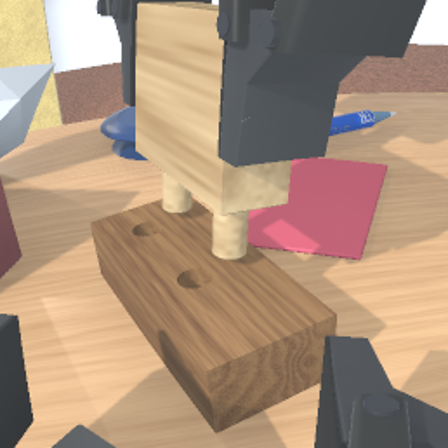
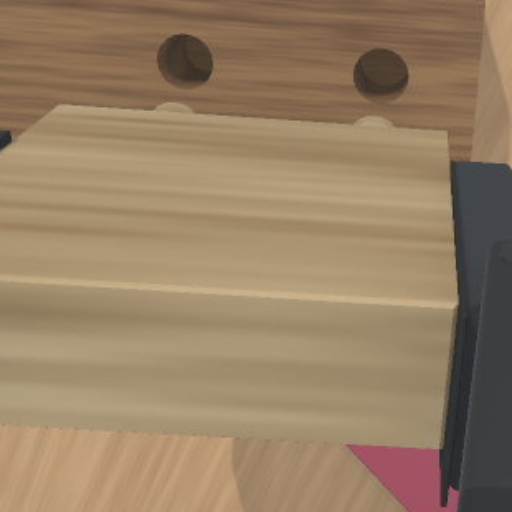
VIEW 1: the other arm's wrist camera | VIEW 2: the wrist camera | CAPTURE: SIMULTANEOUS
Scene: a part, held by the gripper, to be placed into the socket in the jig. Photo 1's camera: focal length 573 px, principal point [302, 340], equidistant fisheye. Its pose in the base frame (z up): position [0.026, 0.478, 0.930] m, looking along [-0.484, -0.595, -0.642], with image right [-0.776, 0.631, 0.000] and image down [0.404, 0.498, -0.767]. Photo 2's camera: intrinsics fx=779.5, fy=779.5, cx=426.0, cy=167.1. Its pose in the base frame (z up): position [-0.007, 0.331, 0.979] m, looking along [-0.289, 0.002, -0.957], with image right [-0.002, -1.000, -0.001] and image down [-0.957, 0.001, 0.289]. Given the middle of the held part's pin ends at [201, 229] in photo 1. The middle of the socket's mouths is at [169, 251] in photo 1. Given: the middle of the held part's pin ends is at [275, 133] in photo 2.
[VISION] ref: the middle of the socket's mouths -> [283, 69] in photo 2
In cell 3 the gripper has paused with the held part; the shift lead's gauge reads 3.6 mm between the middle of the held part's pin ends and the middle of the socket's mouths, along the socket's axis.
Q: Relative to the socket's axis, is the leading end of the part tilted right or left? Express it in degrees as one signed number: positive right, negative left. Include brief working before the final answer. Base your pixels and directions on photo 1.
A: Leading end at [201, 229]
50 mm back along its center line: [208, 41]
If it were straight, that would be at [184, 44]
The difference has a component of 24.3 px right
At about 4.25 px/mm, that's 24.3 / 4.25 = 5.7 mm
Its tail end leans asin(5.7 / 50) = 7° that way, so its leading end points left
Answer: -7
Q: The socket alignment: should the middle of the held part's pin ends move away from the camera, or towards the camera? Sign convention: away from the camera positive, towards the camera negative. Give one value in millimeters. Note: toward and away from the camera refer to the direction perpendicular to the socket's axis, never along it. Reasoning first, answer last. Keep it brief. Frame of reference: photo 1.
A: Photo 1: leading end at [201, 229], socket at [169, 251]
Photo 2: leading end at [275, 133], socket at [283, 69]
Let g be the gap along the axis, d the offset away from photo 1's camera, and s the offset to the right in photo 1
s ≈ 9.3 mm
In photo 1 it looks 4.6 mm out along the axis: 0.87 g + 0.5 d - 0.02 s = 4.6
In photo 2 it looks 6.5 mm across the axis (down is positive): 0.93 d + 0.38 s = 6.5
Solving: g = 3.7 mm, d = 3.2 mm
Answer: -3.2
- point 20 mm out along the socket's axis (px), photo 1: [159, 183]
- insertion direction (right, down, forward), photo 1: [0.00, 0.77, 0.64]
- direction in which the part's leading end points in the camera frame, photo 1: [-0.10, 0.81, 0.57]
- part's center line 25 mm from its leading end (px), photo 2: [242, 202]
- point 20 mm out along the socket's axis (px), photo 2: [257, 93]
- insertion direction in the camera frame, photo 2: [0.00, -0.29, 0.96]
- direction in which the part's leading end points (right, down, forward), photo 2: [0.00, -0.41, 0.91]
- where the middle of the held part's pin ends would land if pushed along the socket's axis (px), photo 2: [279, 127]
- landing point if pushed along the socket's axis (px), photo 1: [202, 240]
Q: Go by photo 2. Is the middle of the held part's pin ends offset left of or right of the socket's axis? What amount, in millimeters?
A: left, 1.1 mm
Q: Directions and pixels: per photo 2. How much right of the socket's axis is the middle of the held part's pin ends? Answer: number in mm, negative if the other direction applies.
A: -1.1
